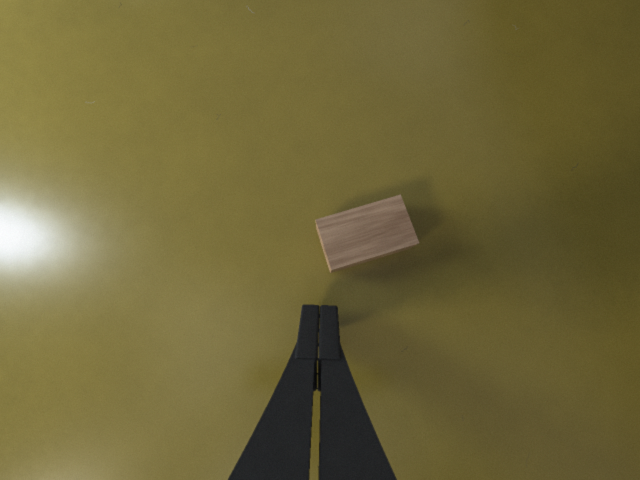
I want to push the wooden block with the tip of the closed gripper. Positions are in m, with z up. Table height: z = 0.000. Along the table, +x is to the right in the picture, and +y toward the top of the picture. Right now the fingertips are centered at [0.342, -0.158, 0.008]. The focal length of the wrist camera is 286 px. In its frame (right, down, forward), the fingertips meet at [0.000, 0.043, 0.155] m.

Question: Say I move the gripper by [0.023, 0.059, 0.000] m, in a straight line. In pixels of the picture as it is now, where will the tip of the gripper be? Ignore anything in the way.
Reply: [358, 215]

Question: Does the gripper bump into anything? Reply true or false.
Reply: true
